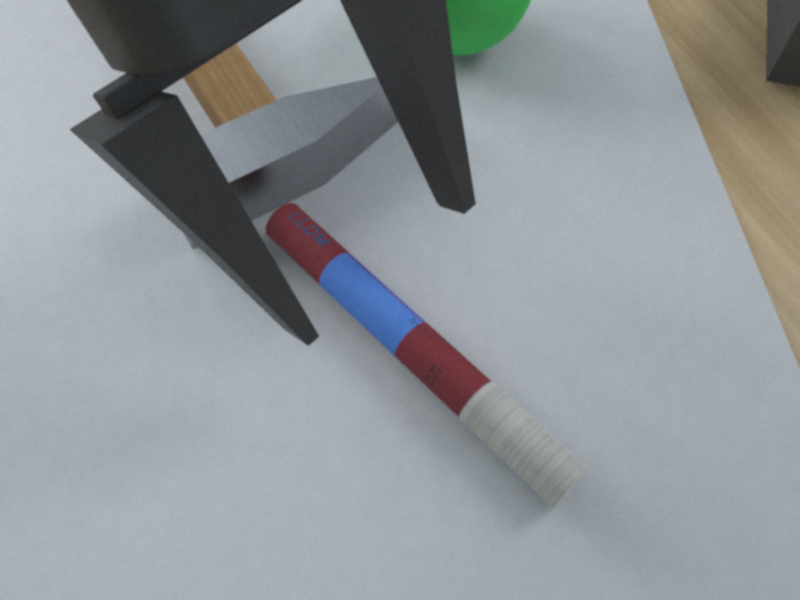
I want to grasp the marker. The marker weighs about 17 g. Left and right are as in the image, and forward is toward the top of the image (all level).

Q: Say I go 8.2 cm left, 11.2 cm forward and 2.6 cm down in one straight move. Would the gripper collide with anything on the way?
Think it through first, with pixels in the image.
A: Path of the gripper's tip: (383, 268) to (196, 76)
Height above the table: 3.4 cm to 0.9 cm
After 5.4 cm, a finger hits the hammer at (345, 116).
Answer: Yes.
